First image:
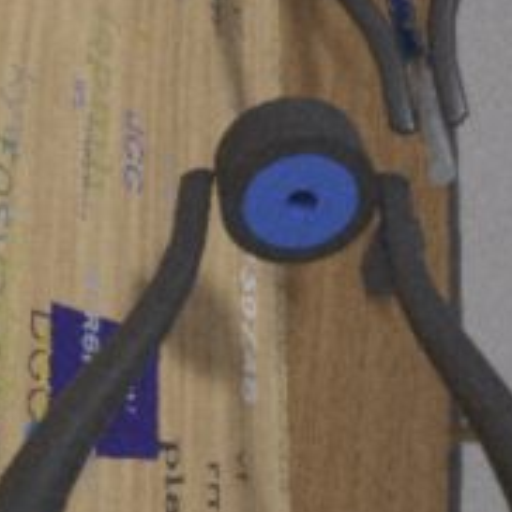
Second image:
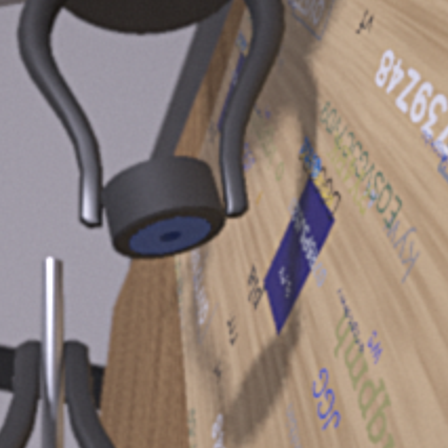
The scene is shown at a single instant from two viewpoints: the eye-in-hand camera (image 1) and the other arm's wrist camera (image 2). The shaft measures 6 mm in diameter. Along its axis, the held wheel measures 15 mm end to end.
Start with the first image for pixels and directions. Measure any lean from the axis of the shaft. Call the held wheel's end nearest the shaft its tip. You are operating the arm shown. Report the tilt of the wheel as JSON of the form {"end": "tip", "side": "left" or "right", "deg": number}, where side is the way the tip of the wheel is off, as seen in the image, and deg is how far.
{"end": "tip", "side": "left", "deg": 10}
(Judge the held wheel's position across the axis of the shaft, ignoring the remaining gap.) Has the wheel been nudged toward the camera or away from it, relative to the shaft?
Toward it
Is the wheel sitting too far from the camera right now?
No
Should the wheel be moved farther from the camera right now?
Yes
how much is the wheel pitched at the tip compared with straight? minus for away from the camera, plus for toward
+3°
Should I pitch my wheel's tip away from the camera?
Yes.
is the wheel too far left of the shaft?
yes
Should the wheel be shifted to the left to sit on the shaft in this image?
No
